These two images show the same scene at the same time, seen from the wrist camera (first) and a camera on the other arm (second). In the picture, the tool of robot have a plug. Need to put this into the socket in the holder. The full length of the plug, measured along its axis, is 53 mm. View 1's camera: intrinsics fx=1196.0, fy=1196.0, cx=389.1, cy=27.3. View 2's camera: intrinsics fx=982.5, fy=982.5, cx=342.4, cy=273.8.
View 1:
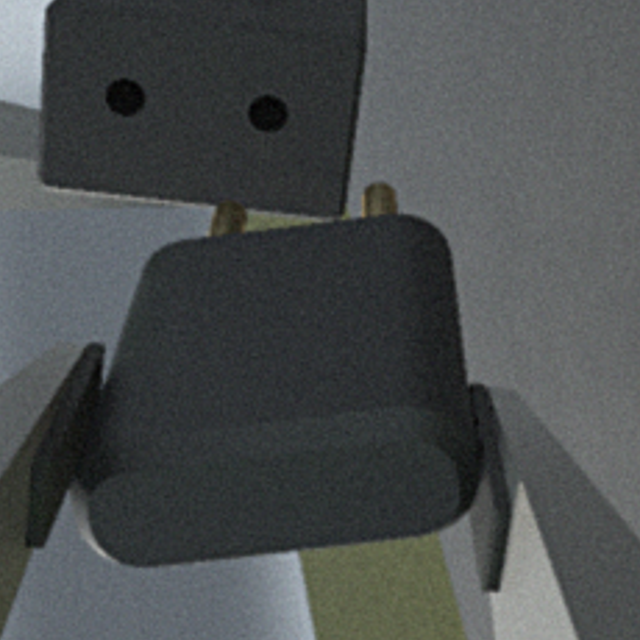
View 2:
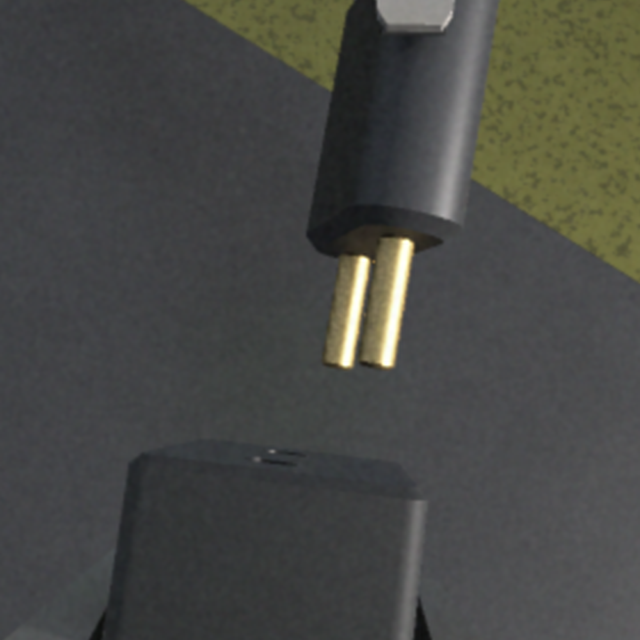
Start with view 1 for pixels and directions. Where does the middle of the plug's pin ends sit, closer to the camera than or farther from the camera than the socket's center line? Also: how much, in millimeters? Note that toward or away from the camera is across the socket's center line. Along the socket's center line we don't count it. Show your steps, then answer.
View 1: tip at (305, 204), socket at (197, 105)
View 2: tip at (354, 368), socket at (278, 456)
Let g be the gap along the axis, d the offset away from view 1's camera, and s the offset to the right in view 1
s ≈ 16.6 mm
In view 1 it looks 6.8 mm out along the axis: 0.38 g + 0.92 d - 0.12 s = 6.8
In view 2 it looks 12.2 mm out along the axis: 1.0 g - 0.01 d + 0.06 s = 12.2
Solving: g = 11.3 mm, d = 4.9 mm
So: Farther, 4.9 mm
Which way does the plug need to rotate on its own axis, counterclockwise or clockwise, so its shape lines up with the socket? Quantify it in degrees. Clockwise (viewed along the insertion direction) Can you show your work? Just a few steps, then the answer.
Across its tip, its midline runs from (214, 215) to (395, 193)
Matched to the socket, that would run from (213, 194) to (395, 214)
So it's rolled about 15° counterclockwise
So: Clockwise, 15 degrees
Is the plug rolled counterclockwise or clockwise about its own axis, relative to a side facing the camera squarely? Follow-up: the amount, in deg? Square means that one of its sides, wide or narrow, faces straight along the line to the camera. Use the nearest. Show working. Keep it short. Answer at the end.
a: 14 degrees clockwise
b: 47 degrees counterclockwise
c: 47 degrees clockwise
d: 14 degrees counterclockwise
Across its tip, its midline runs from (214, 215) to (395, 193)
Square to the camera, that would run from (213, 195) to (396, 213)
So it's rolled about 14° counterclockwise
So: d
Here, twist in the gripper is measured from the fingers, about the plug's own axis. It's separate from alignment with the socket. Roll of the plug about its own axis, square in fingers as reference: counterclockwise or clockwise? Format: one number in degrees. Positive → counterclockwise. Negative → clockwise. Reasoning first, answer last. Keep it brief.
Across its tip, its midline runs from (214, 215) to (395, 193)
Square in the fingers, that would run from (213, 194) to (395, 214)
So it's rolled about 15° counterclockwise
So: 15
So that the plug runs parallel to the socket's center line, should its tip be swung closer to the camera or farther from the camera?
Farther
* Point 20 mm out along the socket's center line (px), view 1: (173, 167)
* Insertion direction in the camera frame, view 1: [-0.01, -0.30, 0.96]
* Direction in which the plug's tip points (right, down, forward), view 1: [-0.02, -0.34, 0.94]
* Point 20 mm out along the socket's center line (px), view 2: (301, 278)
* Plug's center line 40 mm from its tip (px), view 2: (404, 71)
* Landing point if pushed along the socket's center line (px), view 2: (343, 457)
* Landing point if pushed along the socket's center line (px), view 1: (309, 168)
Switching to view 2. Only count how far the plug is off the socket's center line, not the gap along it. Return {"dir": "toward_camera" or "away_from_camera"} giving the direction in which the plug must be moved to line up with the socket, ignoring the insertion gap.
{"dir": "toward_camera"}
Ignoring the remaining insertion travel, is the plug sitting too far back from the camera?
Yes.
